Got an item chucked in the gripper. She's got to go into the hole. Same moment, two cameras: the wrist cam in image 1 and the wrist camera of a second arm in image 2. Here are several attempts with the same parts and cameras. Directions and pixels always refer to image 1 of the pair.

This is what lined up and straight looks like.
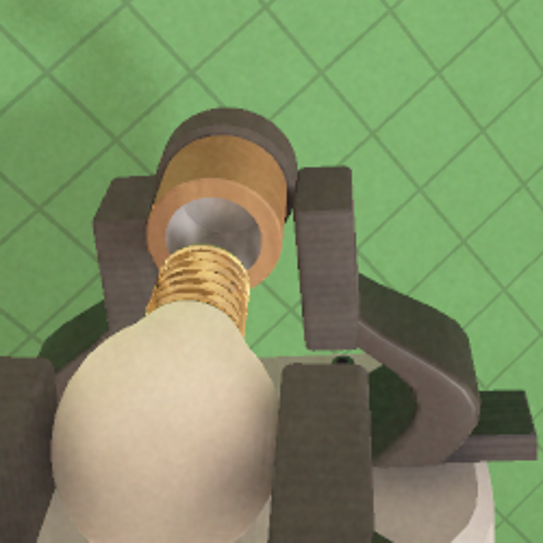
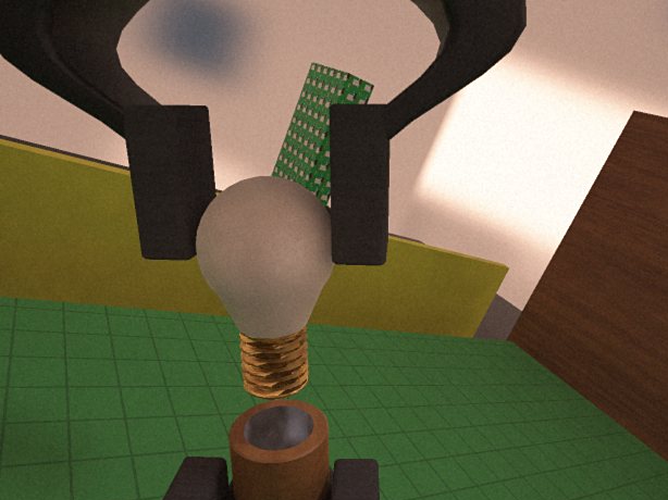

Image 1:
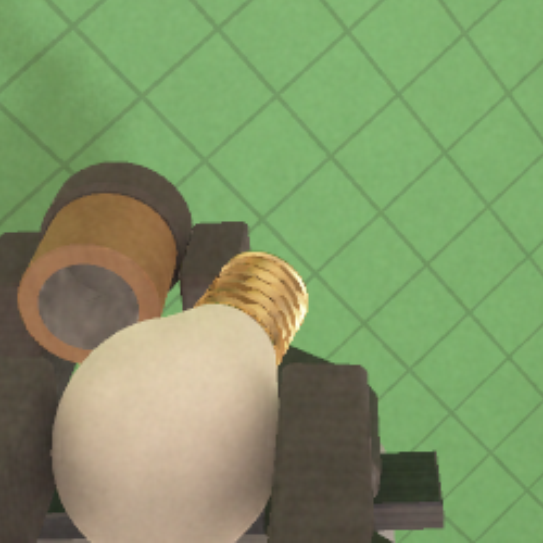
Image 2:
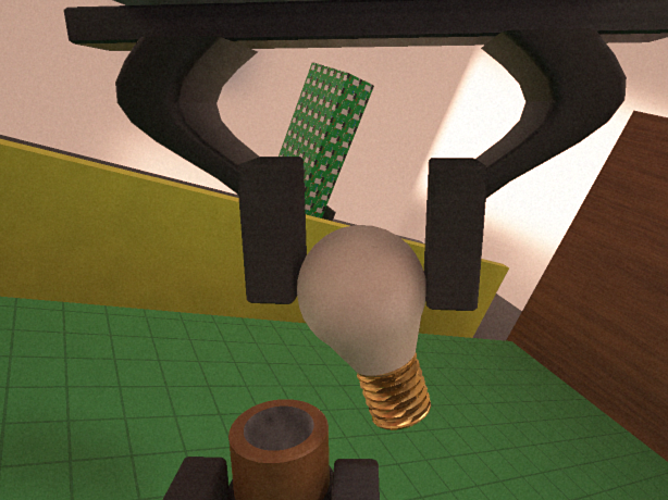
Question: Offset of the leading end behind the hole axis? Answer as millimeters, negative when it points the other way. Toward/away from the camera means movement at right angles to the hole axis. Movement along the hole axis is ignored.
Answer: -12
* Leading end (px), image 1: (265, 290)
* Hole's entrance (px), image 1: (88, 307)
